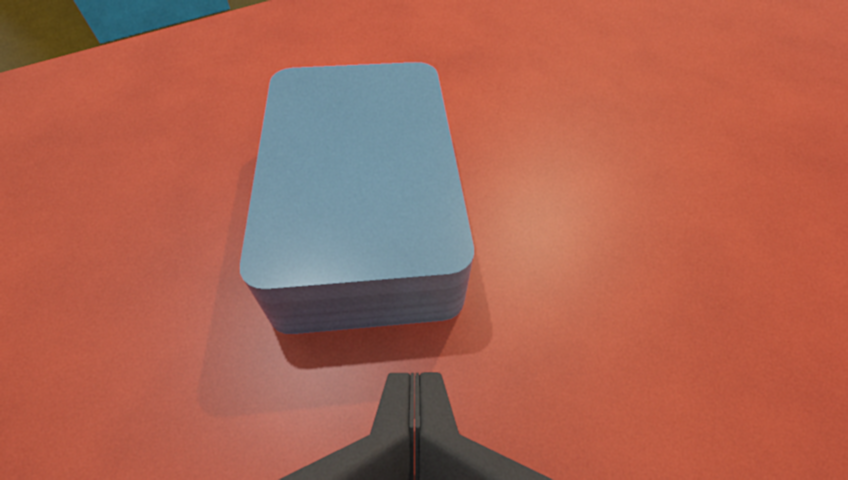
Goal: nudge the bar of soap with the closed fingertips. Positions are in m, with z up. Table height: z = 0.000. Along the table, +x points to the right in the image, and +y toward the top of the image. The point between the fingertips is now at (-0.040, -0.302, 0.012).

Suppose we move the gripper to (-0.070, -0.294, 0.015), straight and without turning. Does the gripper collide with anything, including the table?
No

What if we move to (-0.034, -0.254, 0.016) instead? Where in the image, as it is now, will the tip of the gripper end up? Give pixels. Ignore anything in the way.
(435, 244)

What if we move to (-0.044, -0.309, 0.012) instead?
(393, 452)
